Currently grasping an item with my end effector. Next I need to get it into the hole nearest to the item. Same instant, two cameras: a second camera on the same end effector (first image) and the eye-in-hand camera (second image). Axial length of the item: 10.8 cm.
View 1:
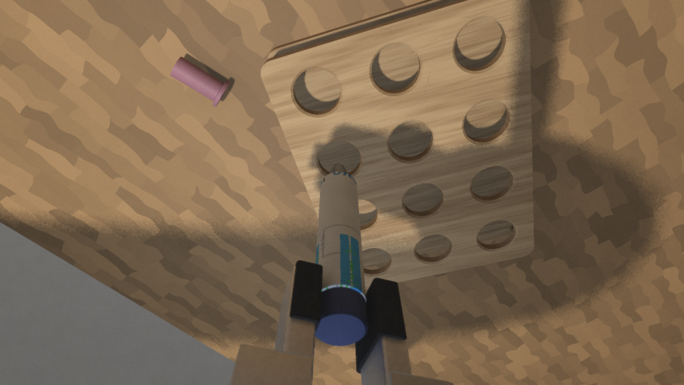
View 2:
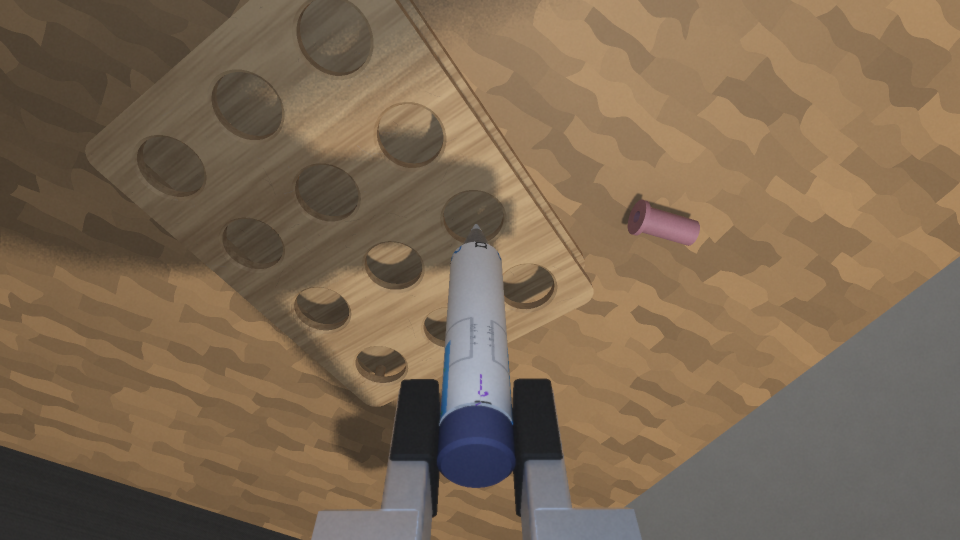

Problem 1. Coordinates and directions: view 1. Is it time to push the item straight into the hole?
Yes. It's lined up and straight, so guide it straight in.
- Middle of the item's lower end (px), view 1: (338, 161)
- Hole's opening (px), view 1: (339, 160)
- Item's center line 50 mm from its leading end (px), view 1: (338, 217)
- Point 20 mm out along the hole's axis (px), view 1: (339, 180)
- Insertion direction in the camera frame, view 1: [-0.01, -0.56, 0.83]
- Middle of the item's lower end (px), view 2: (476, 226)
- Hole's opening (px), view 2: (473, 220)
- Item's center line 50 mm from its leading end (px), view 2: (476, 305)
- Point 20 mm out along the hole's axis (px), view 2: (473, 247)
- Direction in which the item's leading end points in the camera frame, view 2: [-0.01, -0.56, 0.83]
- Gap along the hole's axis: 2.6 mm
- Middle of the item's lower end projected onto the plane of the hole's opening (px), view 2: (476, 222)
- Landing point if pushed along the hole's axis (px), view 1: (338, 158)
